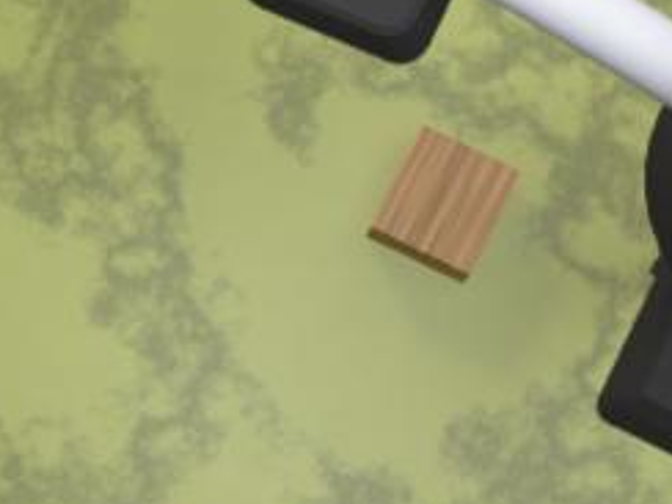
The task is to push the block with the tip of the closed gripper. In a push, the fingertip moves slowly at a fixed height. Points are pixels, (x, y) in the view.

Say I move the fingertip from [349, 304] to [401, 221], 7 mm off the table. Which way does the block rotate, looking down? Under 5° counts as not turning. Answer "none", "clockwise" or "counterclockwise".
clockwise
